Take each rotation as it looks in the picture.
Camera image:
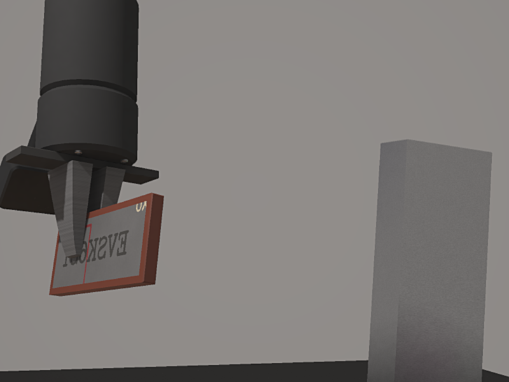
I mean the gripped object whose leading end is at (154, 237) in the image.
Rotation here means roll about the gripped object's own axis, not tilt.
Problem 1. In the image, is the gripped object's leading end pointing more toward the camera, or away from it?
Toward

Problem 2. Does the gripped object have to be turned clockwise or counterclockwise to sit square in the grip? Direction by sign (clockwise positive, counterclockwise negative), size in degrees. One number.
-5
